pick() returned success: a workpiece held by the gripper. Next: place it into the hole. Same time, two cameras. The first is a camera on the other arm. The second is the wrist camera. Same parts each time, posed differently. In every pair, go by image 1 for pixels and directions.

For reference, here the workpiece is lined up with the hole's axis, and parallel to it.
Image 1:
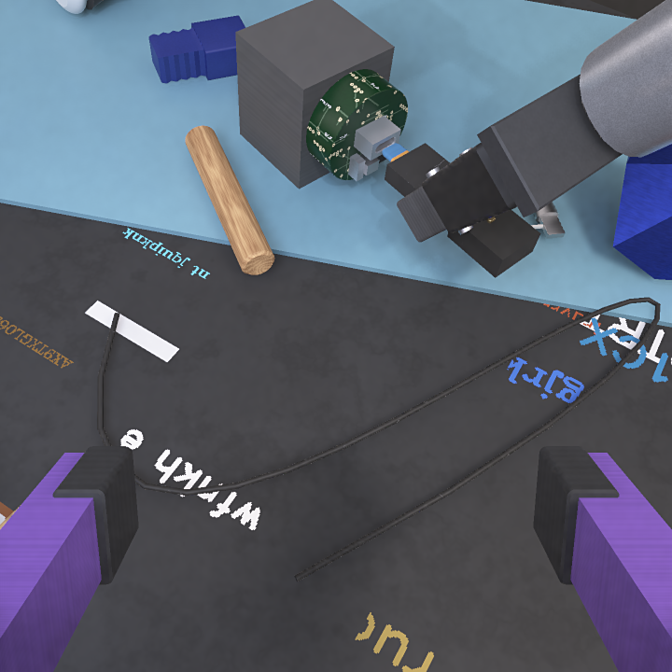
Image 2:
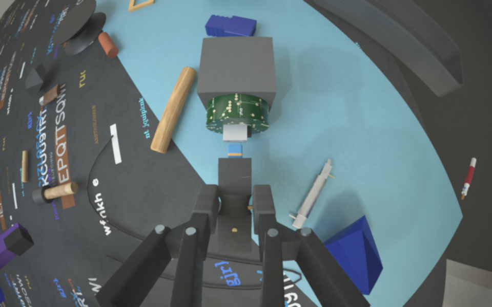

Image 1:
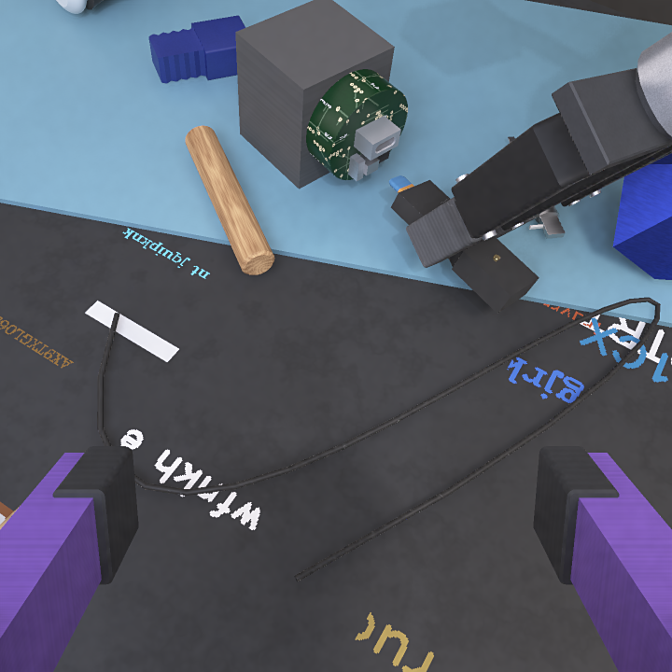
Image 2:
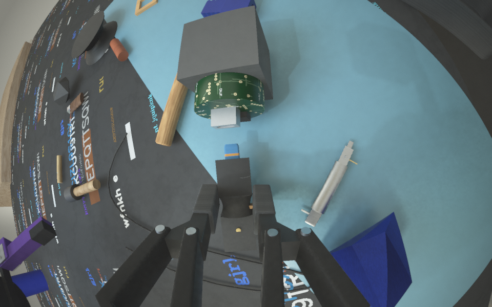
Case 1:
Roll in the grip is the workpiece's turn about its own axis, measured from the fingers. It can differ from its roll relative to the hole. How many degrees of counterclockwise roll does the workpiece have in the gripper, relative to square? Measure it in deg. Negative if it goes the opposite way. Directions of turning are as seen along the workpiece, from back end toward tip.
0
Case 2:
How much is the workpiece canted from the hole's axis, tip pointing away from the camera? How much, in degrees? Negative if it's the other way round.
-6
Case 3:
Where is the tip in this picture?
(395,178)
